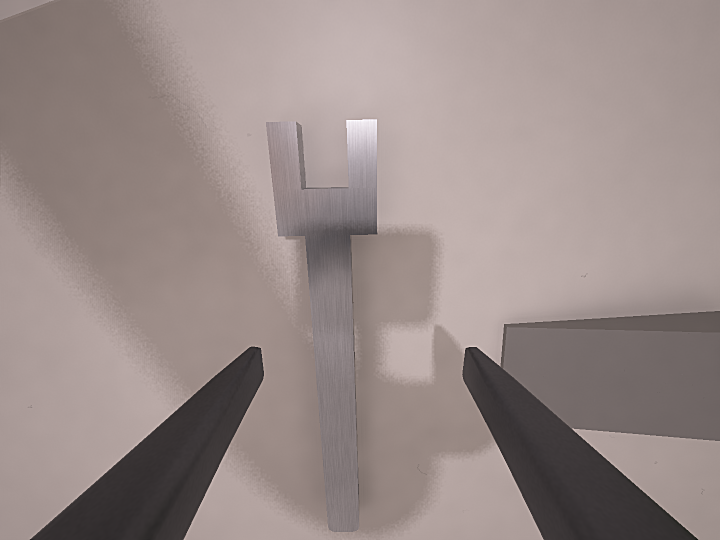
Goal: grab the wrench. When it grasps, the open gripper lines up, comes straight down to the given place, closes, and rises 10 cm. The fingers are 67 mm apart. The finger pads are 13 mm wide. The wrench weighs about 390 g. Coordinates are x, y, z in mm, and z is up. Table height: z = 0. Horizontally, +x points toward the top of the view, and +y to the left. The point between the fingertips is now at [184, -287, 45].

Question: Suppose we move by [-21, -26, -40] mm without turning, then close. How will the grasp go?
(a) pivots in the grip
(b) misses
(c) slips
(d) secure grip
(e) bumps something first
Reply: e

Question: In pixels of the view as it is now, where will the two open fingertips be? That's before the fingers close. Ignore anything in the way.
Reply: [347, 349] and [486, 349]
